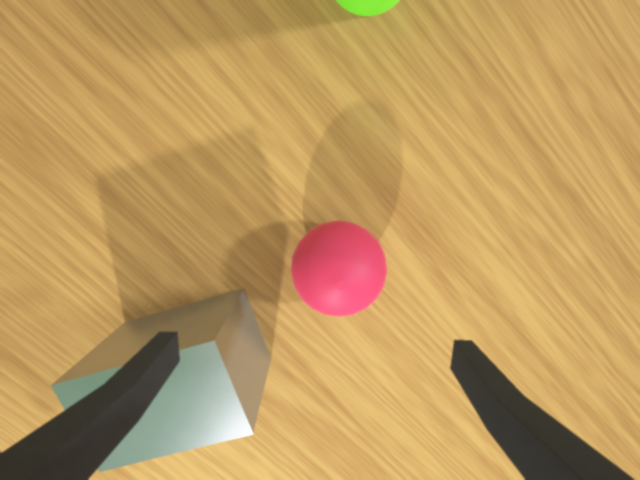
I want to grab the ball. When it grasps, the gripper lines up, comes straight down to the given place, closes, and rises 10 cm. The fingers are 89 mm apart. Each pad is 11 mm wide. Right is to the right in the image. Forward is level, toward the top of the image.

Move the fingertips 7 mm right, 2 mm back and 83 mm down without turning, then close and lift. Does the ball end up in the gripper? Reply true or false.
true
